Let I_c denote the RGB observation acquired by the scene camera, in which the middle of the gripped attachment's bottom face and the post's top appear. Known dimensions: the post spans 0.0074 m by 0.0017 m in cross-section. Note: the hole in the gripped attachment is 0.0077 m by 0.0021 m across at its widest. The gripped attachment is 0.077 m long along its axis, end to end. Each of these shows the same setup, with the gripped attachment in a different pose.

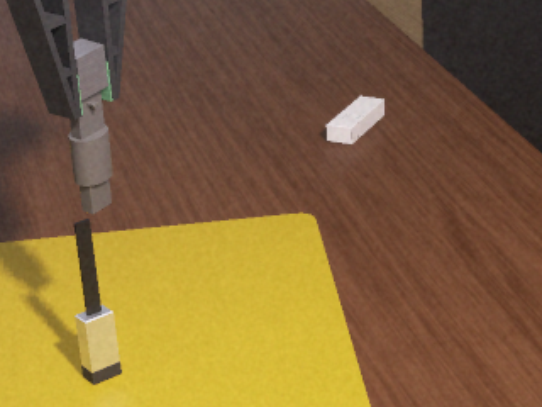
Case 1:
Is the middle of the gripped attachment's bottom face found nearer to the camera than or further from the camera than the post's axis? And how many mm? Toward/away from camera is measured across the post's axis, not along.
further, 4.0 mm
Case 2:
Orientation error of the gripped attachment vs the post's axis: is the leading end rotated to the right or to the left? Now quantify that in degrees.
left, 1°
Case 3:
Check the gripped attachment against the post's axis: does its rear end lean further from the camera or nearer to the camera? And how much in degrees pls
nearer, 5°
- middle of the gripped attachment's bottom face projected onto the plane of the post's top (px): x=98, y=215
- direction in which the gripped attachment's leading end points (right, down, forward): [0.03, 0.83, 0.55]

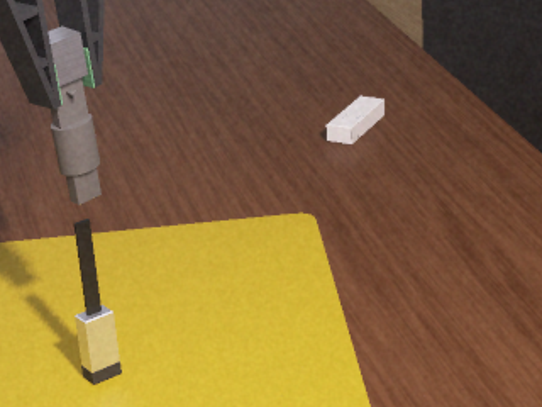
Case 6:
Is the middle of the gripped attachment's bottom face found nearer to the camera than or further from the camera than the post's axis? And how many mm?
further, 1.6 mm
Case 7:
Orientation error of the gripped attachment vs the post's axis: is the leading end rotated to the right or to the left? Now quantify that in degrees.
right, 3°
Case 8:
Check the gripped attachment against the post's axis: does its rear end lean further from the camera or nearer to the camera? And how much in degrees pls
nearer, 2°
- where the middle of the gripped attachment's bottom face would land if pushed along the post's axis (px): x=88, y=219
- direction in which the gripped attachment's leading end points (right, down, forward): [0.10, 0.85, 0.51]

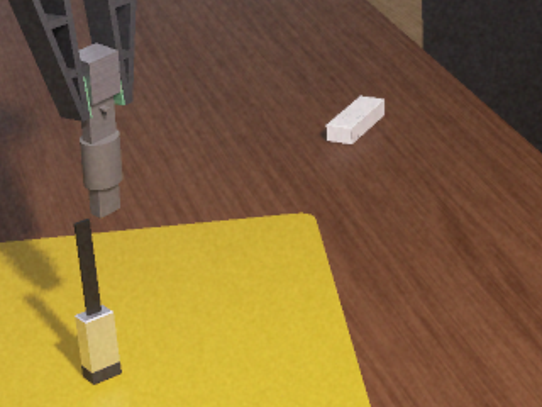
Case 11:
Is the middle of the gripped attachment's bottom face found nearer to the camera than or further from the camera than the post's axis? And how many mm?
further, 5.5 mm
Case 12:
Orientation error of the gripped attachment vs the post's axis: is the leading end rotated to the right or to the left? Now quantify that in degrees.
left, 2°
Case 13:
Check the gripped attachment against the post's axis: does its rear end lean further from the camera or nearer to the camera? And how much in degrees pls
nearer, 4°
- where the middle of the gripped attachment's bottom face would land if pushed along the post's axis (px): x=105, y=213
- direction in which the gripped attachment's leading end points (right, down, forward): [0.00, 0.84, 0.54]

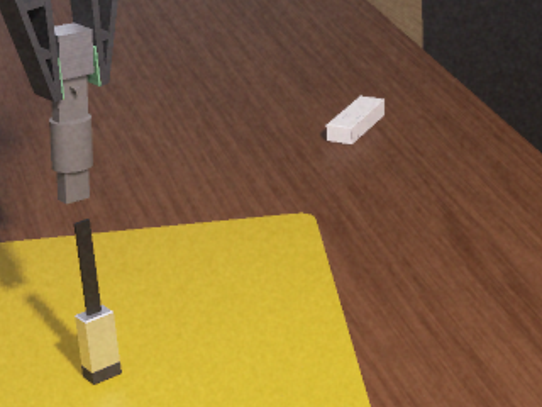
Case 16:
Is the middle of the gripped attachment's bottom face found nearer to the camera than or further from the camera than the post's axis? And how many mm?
nearer, 0.5 mm
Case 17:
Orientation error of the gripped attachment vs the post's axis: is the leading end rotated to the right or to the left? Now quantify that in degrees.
left, 5°
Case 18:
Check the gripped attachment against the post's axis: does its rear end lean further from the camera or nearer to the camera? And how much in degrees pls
further, 3°
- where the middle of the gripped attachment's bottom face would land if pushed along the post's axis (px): x=77, y=222
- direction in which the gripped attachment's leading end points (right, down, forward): [-0.02, 0.90, 0.43]

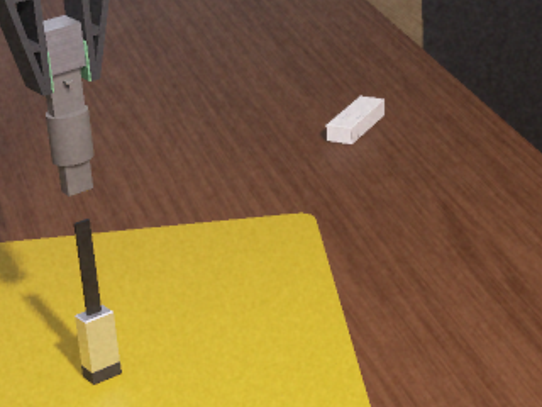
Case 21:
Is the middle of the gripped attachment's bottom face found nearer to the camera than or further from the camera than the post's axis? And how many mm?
0.0 mm
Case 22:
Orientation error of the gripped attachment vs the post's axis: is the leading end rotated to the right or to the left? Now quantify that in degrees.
0°
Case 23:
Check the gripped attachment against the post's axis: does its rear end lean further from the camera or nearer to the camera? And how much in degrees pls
0°
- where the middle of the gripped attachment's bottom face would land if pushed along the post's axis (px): x=81, y=221
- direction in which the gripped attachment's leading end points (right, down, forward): [0.05, 0.87, 0.49]

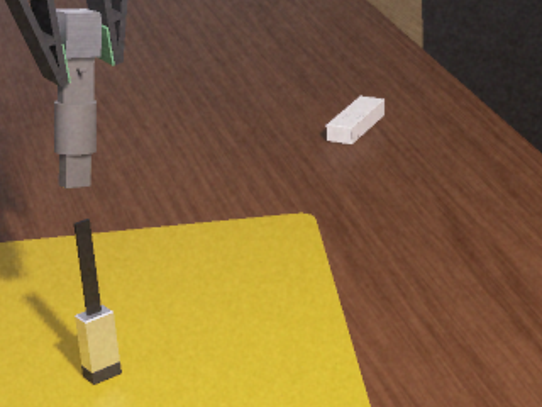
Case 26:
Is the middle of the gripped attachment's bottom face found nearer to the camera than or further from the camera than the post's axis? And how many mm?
further, 1.6 mm
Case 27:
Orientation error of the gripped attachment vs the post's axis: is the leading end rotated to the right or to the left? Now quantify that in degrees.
left, 8°
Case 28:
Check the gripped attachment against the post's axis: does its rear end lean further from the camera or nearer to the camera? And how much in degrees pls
further, 12°
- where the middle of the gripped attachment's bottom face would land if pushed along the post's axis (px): x=79, y=220
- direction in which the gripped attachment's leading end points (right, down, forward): [-0.05, 0.96, 0.28]

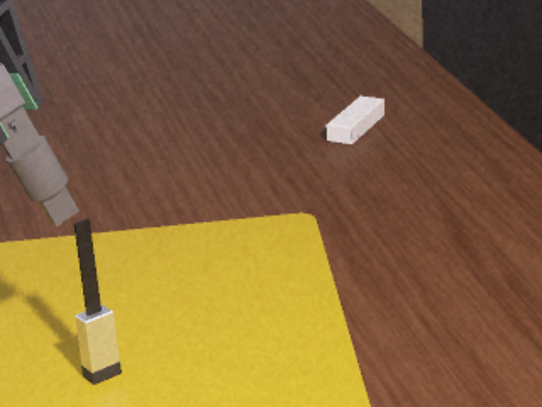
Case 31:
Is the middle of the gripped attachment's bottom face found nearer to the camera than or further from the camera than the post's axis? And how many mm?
nearer, 3.3 mm
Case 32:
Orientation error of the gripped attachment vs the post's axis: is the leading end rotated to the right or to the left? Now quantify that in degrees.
right, 20°
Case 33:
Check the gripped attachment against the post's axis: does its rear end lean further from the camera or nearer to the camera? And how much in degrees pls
nearer, 2°
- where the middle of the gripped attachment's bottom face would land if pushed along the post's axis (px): x=66, y=226
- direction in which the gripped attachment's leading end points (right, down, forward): [0.38, 0.76, 0.53]

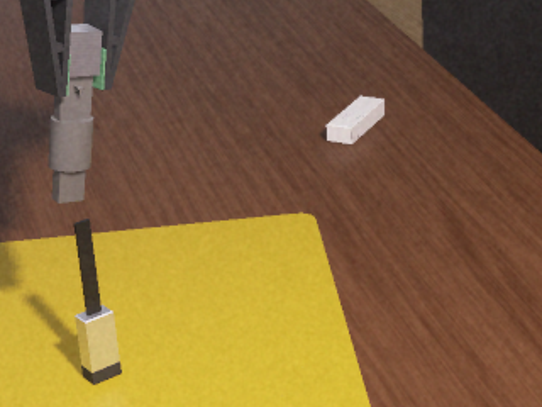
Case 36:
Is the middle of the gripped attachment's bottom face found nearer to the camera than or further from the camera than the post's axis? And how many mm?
nearer, 2.7 mm
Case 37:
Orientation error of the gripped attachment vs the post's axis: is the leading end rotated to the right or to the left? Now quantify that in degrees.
left, 10°
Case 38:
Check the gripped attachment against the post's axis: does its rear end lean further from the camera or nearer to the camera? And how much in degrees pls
further, 5°
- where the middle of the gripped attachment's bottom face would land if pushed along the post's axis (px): x=71, y=225
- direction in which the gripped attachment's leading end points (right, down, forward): [-0.11, 0.92, 0.38]
